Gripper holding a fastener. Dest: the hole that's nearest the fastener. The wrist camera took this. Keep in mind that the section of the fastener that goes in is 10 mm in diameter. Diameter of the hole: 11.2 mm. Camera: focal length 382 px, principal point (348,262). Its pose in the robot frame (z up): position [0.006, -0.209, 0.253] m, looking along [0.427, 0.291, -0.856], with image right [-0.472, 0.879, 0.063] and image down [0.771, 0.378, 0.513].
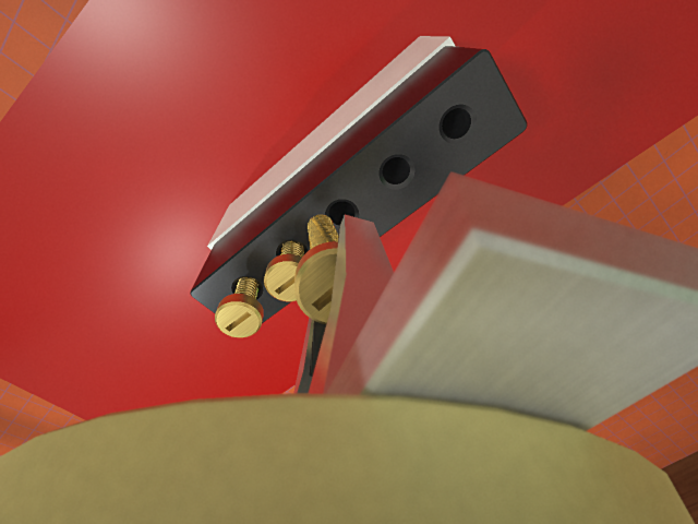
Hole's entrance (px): (342,215)
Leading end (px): (320,226)
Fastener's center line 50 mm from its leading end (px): (332,271)
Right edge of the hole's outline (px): (355,214)
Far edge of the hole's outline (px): (342,227)
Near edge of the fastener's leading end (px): (319,214)
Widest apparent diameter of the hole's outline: 27 px
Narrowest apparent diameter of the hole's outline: 25 px
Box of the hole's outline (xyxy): [328, 202, 355, 227]
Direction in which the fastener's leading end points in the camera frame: [-0.13, -0.32, 0.94]
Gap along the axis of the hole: 15.8 mm
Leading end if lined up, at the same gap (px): (344,232)
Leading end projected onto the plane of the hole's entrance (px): (320,210)
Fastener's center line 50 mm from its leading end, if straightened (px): (320,308)
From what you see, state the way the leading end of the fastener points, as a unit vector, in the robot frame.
[0.22, 0.04, -0.98]
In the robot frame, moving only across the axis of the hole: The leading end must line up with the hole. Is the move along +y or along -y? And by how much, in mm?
+y, 9.0 mm
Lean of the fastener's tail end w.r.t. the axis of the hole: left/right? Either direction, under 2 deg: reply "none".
Right
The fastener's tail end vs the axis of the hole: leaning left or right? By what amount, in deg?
Right, 4 deg
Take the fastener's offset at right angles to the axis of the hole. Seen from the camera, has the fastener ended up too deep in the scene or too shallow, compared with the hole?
Too shallow
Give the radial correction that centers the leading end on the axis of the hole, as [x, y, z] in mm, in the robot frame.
[-2.0, 9.0, 0.0]
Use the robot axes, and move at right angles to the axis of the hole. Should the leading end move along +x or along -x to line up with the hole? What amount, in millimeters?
-x, 2.0 mm
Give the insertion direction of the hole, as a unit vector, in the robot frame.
[0.00, 0.00, -1.00]
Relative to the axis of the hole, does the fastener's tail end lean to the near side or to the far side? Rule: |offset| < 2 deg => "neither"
Near side
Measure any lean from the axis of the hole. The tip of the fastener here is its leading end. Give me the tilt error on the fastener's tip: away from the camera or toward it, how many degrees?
Away from the camera, 12°
